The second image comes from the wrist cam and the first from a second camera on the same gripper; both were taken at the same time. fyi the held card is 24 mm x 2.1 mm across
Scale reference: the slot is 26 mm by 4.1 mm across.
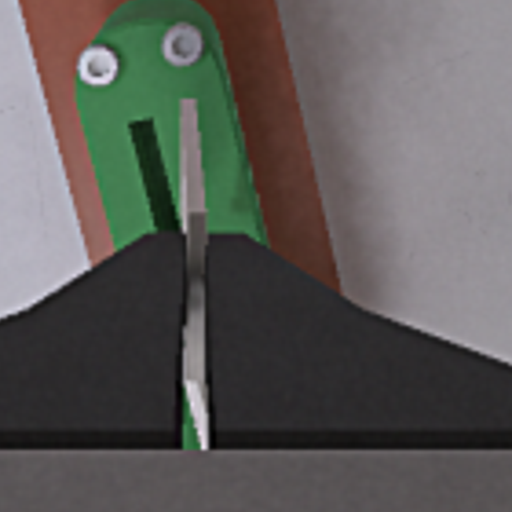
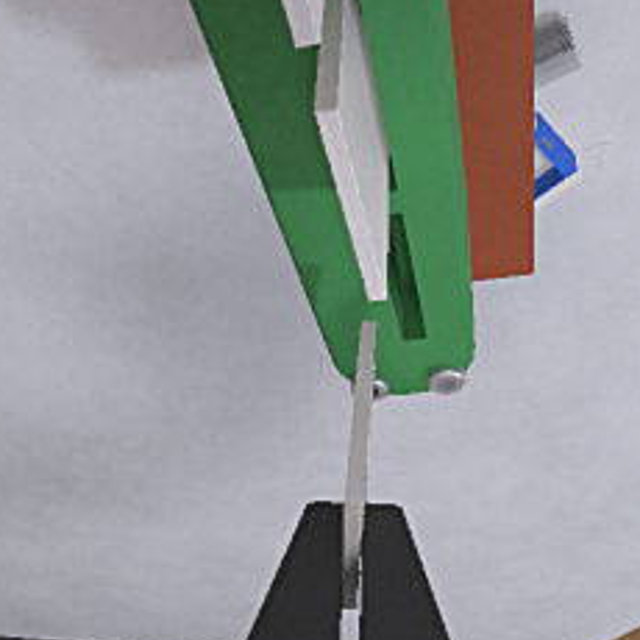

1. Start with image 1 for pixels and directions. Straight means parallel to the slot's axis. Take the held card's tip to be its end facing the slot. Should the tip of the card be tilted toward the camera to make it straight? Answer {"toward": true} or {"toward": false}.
{"toward": false}
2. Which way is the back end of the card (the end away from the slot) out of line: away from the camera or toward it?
Away from the camera
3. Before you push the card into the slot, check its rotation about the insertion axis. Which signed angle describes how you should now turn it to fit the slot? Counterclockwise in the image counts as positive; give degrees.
+14°
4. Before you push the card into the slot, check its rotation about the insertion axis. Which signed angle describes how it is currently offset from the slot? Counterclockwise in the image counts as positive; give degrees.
-14°
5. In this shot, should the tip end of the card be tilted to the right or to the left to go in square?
It should be tilted to the right.
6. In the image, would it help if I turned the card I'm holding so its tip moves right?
Yes
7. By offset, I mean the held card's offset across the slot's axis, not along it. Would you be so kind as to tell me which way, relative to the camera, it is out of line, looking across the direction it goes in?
Toward the camera
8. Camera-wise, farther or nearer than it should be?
Nearer
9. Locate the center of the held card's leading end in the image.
[187, 171]
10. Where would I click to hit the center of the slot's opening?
[159, 194]
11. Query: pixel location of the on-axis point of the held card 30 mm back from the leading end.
[195, 290]
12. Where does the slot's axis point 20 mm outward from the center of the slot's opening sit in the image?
[153, 239]
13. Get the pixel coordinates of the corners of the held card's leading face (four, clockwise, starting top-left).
[180, 98], [195, 98], [194, 240], [181, 240]
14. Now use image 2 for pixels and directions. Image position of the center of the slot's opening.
[402, 283]
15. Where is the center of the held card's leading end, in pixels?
[366, 385]
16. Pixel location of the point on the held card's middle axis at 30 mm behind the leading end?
[352, 548]
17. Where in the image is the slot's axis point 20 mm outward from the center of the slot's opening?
[402, 394]
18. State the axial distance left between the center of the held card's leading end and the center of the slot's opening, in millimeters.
13 mm
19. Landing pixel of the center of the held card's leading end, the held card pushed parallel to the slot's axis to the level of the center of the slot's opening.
[368, 318]
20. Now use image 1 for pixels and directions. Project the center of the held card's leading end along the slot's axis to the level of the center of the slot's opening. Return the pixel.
[188, 148]
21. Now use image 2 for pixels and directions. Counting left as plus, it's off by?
5 mm
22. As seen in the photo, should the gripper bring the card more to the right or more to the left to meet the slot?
It should bring it more to the right.
